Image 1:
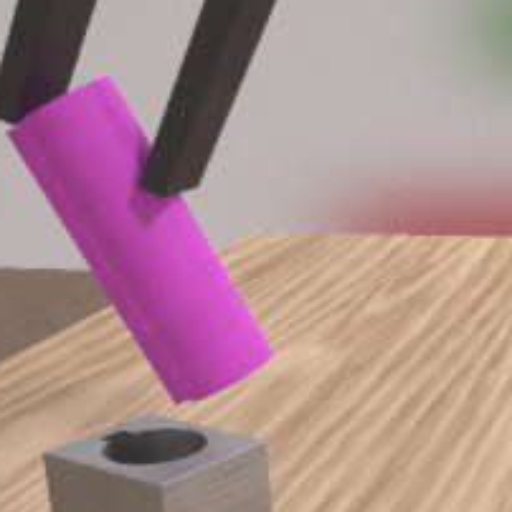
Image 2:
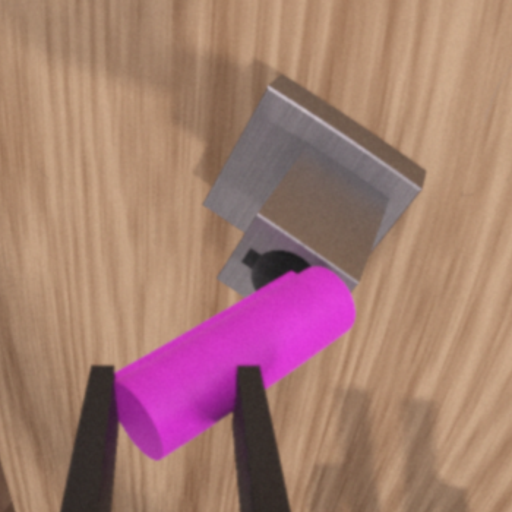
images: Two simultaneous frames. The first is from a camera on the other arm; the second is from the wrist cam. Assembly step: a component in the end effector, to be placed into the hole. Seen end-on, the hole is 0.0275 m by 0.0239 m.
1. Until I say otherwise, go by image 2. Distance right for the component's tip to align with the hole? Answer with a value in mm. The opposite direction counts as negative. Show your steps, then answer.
Tip at (326, 300), hole at (284, 281)
Gap along the axis ≈ 15.0 mm
Pushed straight in, it lands at (337, 274)
Its miss has a component of 44.9 px right
Scale that way ≈ 3.05 px/mm
Offset = 44.9 / 3.05 = 14.7 mm
So: -14.7
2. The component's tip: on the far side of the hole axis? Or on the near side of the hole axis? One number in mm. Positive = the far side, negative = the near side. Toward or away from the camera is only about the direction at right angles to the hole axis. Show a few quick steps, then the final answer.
Image 2: tip at (326, 300), hole at (284, 281)
Image 1: tip at (232, 376), hole at (155, 446)
Let g be the gap along the axis, d the offset away from image 2's camera, and s the offset to the right in image 2
s ≈ 14.7 mm
In image 2 it looks -1.1 mm out along the axis: 0.61 g + 0.79 d - 0.05 s = -1.1
In image 1 it looks 13.9 mm out along the axis: 0.94 g - 0.25 d - 0.22 s = 13.9
Solving: g = 15.0 mm, d = -12.1 mm
So: -12.1
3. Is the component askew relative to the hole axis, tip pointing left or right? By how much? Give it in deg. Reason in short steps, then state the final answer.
Tip at (326, 300)
50 mm back along its center line: (199, 382)
If it were straight, that would be at (273, 414)
The difference has a component of 81.3 px left
At about 3.98 px/mm, that's 81.3 / 3.98 = 20.4 mm
Its tail end leans asin(20.4 / 50) = 24° that way, so its tip points right
So: Right, 24 deg
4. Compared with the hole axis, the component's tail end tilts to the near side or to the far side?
Far side
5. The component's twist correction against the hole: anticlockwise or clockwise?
The twist correction is clockwise.
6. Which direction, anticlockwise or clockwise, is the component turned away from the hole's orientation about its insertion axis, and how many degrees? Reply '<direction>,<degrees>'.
anticlockwise,25
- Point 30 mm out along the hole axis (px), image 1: (140, 321)
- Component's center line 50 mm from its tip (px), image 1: (115, 184)
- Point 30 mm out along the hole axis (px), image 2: (254, 334)
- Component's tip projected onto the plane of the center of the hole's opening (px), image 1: (237, 437)
